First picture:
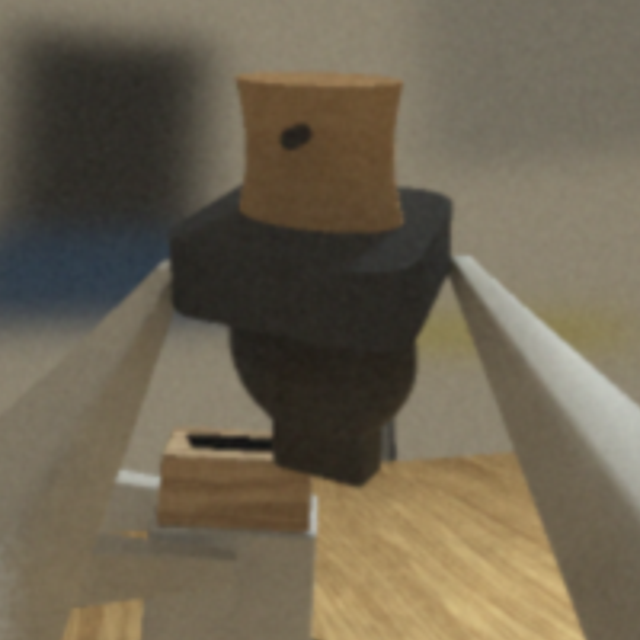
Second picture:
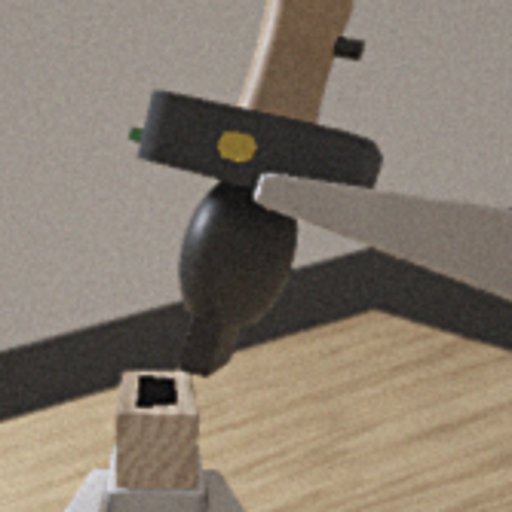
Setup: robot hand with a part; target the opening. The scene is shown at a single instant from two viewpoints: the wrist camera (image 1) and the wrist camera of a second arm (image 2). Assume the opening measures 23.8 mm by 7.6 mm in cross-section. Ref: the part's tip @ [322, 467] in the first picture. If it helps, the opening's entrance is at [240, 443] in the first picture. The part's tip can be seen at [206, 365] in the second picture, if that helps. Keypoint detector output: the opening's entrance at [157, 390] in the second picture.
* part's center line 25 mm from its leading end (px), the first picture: [320, 347]
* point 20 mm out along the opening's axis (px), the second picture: [158, 286]
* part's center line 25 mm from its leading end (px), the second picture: [238, 254]
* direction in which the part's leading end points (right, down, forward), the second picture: [-0.25, 0.94, 0.24]
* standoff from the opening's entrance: 1 mm
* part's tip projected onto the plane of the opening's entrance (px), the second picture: [206, 370]
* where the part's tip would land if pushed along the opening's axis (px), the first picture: [321, 472]
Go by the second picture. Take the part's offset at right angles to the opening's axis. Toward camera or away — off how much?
17 mm away from the camera.
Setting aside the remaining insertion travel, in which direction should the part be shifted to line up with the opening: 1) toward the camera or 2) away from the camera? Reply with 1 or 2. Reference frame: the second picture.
1
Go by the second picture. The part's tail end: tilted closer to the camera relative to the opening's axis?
yes
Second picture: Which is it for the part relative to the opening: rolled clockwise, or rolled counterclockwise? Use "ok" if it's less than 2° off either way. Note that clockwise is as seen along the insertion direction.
clockwise
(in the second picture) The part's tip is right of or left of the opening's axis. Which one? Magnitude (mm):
10 mm right
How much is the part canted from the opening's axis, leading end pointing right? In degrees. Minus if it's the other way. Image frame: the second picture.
-14
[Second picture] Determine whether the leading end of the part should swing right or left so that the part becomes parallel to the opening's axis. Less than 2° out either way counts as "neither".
right
